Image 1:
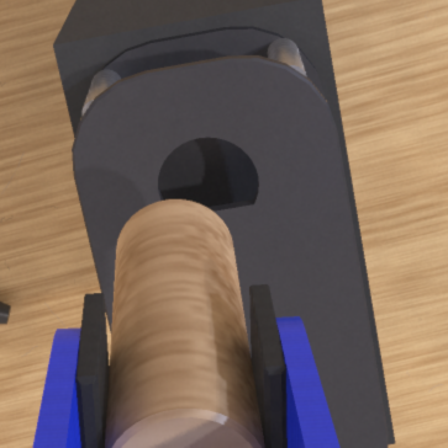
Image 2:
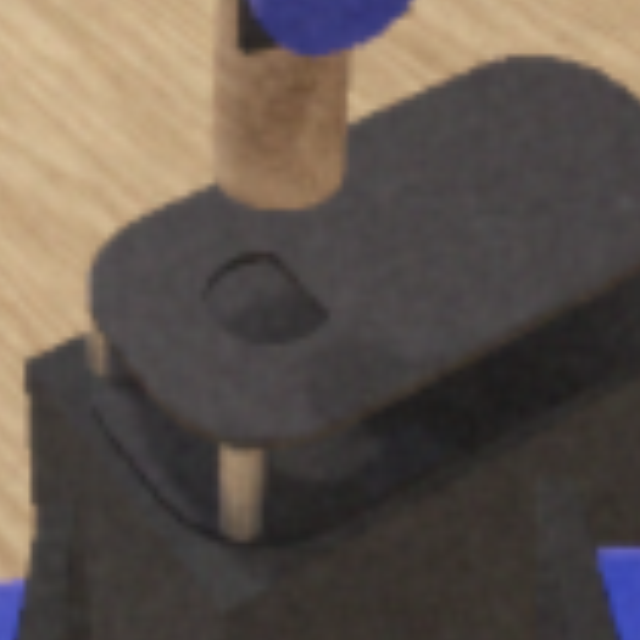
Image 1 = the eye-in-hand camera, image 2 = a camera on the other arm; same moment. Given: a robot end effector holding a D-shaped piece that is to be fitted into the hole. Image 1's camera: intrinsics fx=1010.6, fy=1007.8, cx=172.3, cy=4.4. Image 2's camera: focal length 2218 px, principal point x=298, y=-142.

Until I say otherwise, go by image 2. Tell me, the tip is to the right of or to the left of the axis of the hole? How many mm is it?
Right, 0.4 mm

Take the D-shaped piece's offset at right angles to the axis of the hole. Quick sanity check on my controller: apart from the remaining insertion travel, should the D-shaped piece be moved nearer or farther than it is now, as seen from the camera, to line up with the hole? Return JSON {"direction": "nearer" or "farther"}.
{"direction": "farther"}

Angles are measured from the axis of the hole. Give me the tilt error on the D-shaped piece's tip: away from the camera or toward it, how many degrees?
Toward the camera, 3.8°
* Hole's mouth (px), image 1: x=208, y=184
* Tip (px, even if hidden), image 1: x=174, y=249
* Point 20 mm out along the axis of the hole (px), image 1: x=209, y=248
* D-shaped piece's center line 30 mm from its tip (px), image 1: x=182, y=407
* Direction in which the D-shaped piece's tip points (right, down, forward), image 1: [-0.02, -0.29, 0.96]
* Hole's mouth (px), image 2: x=269, y=296
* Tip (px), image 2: x=276, y=170
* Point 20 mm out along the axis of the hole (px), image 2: x=273, y=166
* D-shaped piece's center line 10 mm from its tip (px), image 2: x=281, y=95
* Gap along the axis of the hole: 23.6 mm
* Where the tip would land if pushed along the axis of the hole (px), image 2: x=272, y=326
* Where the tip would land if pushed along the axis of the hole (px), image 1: x=179, y=174

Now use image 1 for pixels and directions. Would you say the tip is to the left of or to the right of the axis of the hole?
Left

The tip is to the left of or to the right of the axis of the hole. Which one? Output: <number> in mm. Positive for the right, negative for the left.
-4.4
